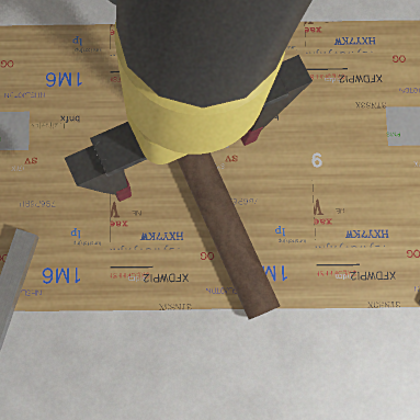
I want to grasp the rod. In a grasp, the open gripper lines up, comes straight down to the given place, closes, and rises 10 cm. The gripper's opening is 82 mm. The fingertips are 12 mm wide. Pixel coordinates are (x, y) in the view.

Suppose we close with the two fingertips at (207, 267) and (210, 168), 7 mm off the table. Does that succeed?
No
